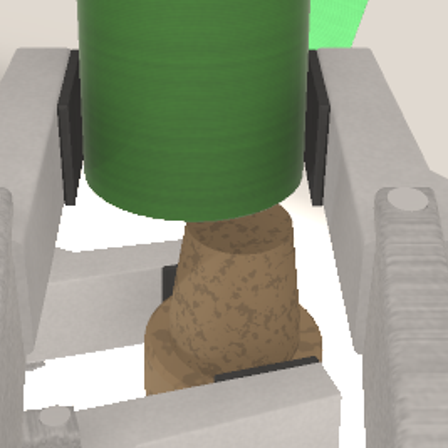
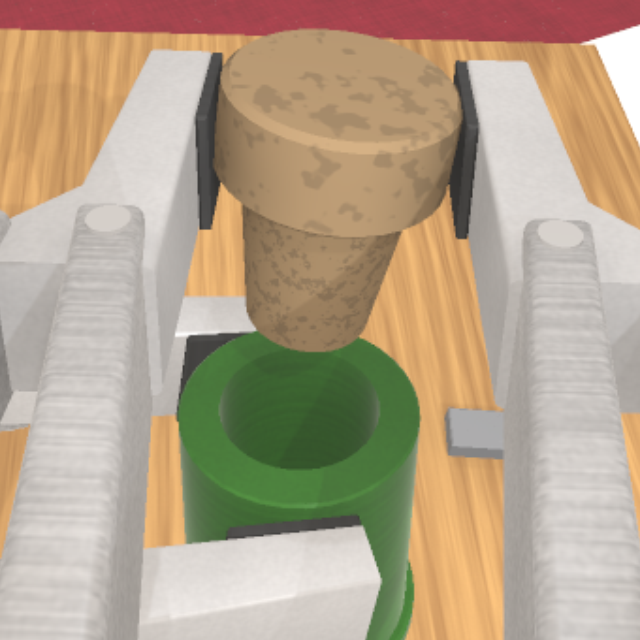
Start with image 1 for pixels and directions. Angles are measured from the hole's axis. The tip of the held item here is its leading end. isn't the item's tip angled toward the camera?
yes
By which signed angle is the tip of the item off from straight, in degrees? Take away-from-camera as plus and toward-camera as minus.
-6.3°
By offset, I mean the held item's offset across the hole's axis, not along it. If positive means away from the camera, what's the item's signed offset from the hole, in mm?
+3.0 mm
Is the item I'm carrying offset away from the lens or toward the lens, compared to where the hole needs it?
It's offset away from the lens.
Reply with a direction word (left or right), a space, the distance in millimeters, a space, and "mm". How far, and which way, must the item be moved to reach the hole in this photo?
left 7.6 mm
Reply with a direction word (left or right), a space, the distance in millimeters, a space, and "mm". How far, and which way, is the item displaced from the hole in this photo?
right 7.6 mm
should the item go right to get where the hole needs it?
no
